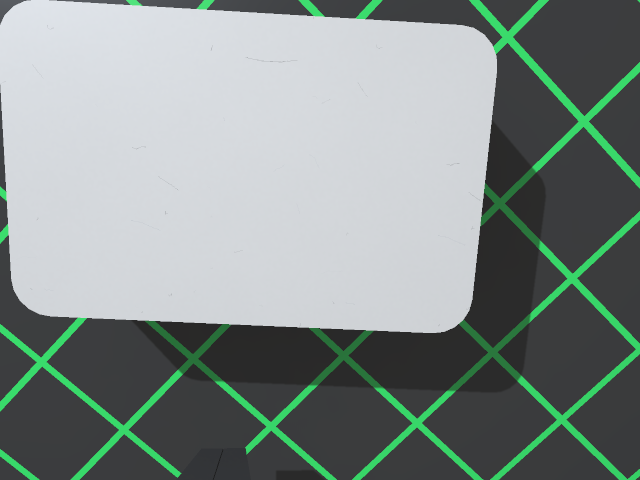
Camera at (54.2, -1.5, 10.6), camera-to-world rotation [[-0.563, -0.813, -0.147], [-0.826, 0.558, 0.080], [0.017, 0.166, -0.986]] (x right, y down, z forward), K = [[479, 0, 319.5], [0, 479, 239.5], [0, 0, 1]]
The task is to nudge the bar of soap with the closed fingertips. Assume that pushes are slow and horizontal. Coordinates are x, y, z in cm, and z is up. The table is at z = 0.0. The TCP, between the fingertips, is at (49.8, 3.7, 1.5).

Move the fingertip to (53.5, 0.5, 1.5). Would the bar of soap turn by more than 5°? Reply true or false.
false

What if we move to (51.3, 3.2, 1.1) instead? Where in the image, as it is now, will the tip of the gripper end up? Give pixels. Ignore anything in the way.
(206, 400)
